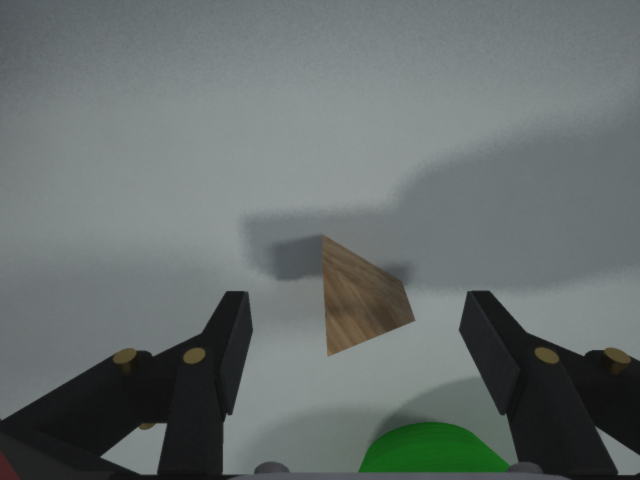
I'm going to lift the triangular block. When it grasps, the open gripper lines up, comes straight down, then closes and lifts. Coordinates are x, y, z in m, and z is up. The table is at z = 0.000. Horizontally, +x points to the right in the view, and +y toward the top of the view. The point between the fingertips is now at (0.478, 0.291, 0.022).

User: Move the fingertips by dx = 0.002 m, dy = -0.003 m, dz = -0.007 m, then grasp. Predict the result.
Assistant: It's held firmly, and lifts cleanly.

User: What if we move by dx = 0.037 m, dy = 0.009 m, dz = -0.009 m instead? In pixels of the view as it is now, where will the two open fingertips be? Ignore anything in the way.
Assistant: (371, 270) and (576, 270)

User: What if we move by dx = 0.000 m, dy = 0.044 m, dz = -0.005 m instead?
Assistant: (238, 160) and (488, 159)
